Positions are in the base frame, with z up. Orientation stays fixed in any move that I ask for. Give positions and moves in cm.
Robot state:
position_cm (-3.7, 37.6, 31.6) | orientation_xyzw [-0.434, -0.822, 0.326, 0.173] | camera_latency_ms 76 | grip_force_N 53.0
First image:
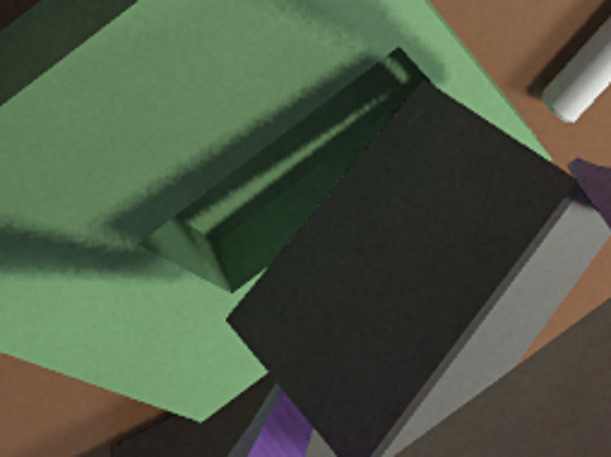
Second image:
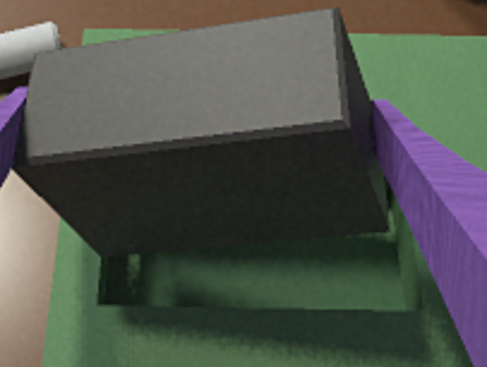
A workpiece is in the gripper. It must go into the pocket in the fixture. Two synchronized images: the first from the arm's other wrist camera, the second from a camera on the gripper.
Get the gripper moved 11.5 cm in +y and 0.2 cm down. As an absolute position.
(-3.7, 49.1, 31.4)

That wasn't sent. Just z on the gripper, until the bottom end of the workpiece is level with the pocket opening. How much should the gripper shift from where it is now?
(0.0, 0.0, -0.9)
